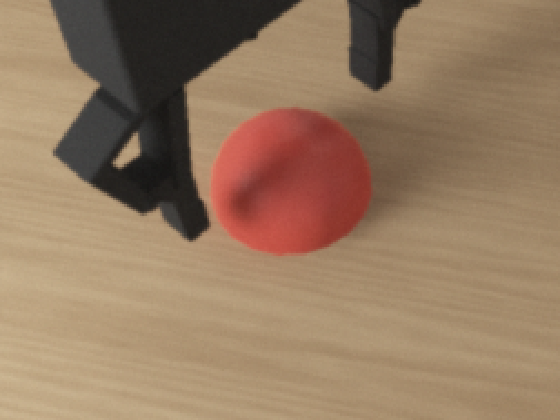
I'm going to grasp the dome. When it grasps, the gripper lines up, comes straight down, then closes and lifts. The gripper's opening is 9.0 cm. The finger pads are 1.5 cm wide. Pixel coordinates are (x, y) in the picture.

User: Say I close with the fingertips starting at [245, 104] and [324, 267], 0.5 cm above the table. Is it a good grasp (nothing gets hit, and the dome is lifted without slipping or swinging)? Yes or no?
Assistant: Yes
